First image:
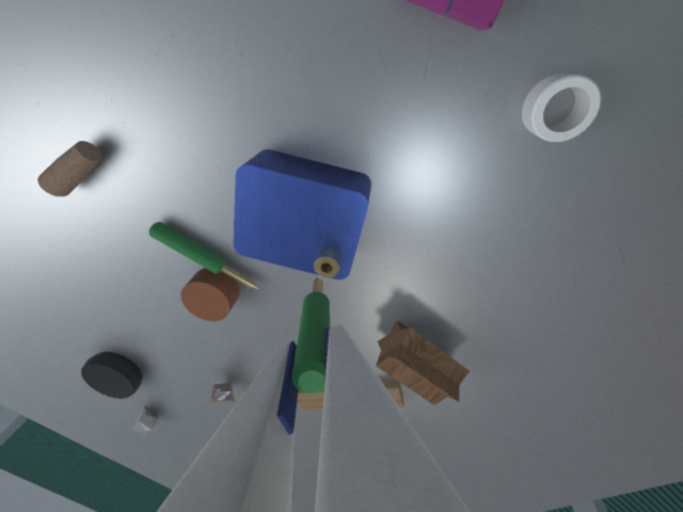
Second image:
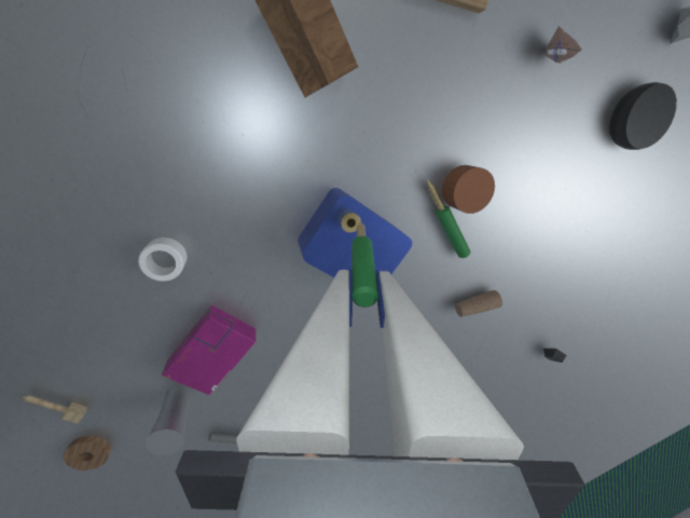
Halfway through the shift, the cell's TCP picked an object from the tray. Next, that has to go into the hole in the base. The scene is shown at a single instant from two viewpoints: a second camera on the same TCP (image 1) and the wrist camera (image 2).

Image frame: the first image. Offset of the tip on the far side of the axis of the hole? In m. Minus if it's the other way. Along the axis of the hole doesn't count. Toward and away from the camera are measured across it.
0.0045

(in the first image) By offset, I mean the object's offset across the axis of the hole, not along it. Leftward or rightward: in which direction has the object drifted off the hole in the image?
Leftward

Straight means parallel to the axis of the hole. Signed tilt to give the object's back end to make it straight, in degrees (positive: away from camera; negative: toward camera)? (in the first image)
+16°

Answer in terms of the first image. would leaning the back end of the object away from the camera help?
yes

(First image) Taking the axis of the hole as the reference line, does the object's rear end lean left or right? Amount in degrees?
6° right

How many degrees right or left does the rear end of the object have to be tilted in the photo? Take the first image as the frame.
6° left.
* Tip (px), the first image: (317,277)
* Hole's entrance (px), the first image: (326,267)
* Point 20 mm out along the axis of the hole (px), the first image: (319,289)
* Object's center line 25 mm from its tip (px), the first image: (316,296)
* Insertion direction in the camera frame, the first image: [0.13, -0.52, 0.84]
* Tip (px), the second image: (360,222)
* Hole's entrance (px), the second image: (351,223)
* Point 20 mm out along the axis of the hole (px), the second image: (359,231)
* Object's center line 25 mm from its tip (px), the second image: (361,239)
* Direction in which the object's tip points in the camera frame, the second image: [0.01, -0.51, 0.86]
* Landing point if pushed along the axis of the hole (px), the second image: (358,220)
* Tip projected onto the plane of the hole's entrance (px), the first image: (319,272)
